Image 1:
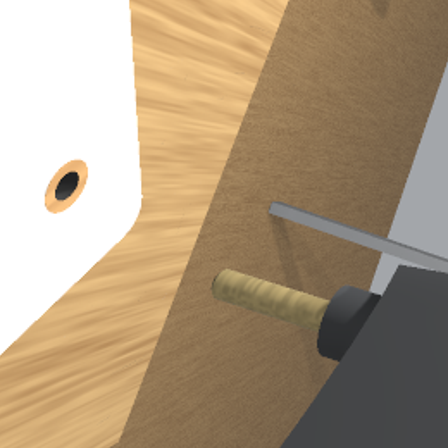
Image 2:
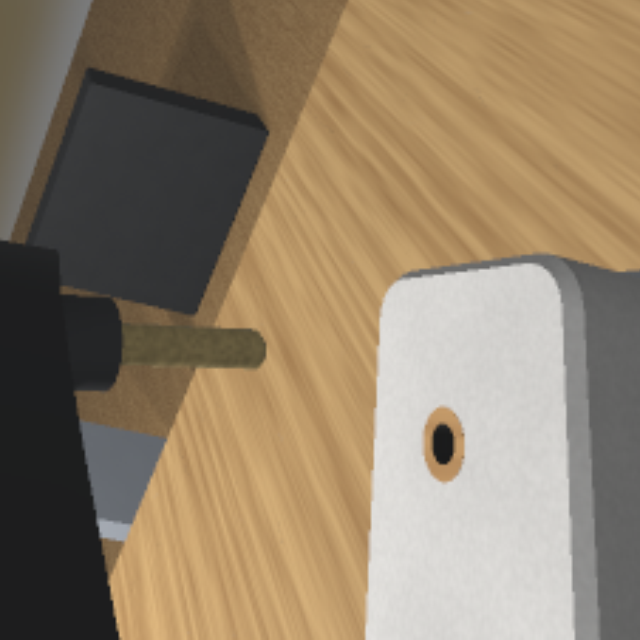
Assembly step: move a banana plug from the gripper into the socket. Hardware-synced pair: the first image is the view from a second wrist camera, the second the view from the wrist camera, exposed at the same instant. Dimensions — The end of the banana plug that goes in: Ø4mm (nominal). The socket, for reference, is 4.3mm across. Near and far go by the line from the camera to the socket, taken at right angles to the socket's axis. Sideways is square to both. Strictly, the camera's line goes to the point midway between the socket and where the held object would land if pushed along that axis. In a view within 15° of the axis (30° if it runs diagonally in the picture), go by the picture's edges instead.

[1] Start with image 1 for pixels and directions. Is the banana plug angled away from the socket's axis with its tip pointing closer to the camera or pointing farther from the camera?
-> farther

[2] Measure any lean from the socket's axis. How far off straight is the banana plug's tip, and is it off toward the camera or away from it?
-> 10°, away from the camera

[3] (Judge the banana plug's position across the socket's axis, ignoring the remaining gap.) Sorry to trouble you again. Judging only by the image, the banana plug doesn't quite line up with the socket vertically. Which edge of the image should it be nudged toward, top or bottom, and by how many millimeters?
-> Top, 5.1 mm

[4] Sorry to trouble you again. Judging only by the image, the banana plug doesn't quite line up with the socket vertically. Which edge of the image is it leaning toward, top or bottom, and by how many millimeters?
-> Bottom, 5.1 mm

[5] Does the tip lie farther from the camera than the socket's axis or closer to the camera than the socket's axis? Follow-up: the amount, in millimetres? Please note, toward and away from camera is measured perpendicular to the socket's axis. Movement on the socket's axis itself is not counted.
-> farther, 2.7 mm

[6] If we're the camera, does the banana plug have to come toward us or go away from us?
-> toward us

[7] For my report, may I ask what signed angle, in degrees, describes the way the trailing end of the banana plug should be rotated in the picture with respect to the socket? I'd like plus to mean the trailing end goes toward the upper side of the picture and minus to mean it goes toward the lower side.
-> -2°

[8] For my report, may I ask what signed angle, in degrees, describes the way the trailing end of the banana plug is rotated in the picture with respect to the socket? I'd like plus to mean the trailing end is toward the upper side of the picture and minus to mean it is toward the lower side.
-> +2°
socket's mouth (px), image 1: (66, 186)
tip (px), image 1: (218, 282)
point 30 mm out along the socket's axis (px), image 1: (265, 256)
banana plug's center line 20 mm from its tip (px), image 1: (350, 324)
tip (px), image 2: (259, 349)
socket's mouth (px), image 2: (443, 443)
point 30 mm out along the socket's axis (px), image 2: (199, 390)
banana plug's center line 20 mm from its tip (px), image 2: (87, 342)
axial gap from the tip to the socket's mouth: 24.6 mm
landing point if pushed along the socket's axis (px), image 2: (457, 394)
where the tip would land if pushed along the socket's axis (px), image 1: (57, 224)
